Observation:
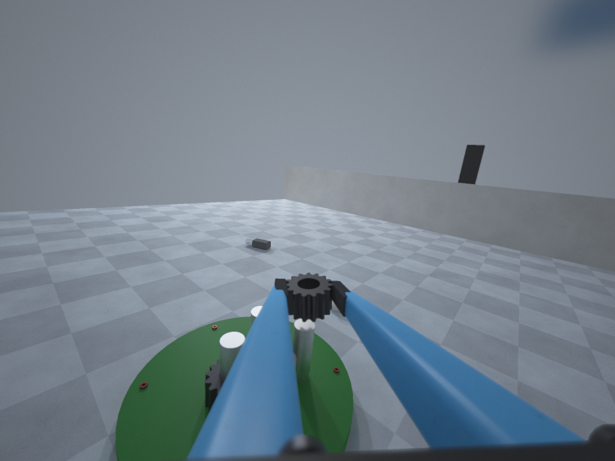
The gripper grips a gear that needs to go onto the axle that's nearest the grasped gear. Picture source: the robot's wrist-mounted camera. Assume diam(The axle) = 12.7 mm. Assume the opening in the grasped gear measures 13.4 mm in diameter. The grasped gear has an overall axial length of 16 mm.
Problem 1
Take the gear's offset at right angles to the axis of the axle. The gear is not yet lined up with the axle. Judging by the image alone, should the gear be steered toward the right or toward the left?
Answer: Toward the left

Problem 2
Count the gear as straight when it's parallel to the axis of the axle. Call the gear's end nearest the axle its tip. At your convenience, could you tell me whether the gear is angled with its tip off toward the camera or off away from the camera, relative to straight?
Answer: Away

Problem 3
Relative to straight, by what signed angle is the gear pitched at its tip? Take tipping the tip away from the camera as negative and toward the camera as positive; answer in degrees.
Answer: -3°

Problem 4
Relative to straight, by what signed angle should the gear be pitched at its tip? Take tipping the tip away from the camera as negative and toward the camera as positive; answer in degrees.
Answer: +3°

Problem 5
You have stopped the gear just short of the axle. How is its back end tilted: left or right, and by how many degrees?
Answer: Left, 6°

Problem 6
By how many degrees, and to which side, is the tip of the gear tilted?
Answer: 6° to the right
